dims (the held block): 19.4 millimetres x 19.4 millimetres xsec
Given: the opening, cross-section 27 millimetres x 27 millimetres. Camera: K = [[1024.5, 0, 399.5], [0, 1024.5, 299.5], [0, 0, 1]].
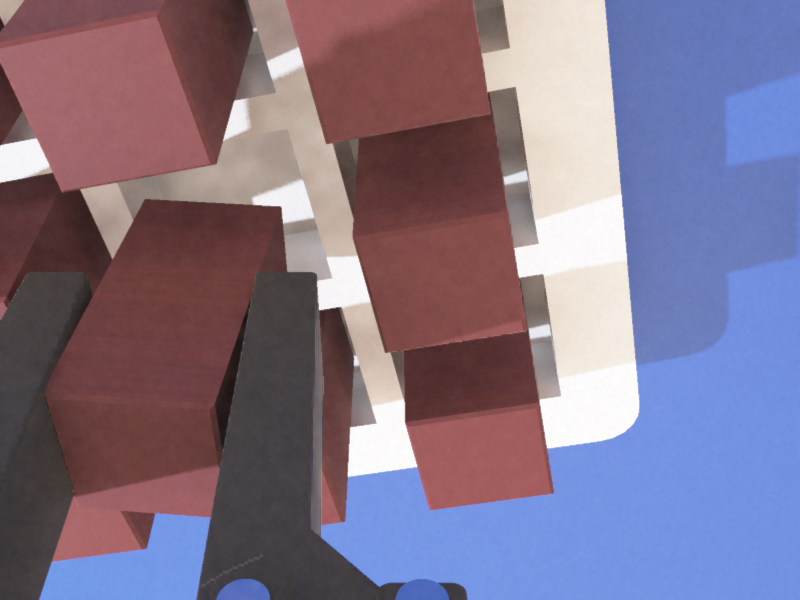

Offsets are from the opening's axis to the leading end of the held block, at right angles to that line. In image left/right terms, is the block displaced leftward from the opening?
No

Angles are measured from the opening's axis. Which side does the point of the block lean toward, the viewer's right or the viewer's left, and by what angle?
The viewer's right, 5°

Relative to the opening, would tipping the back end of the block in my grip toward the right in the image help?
Yes

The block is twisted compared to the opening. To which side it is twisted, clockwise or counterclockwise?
Clockwise

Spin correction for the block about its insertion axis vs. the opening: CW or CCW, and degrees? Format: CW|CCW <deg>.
CCW 12

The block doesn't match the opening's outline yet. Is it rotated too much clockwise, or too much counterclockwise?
It's rotated too much clockwise.

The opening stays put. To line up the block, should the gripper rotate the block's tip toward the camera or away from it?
Rotate the tip 3° away from the camera.

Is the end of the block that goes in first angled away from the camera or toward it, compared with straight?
toward

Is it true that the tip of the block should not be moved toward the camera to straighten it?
Yes
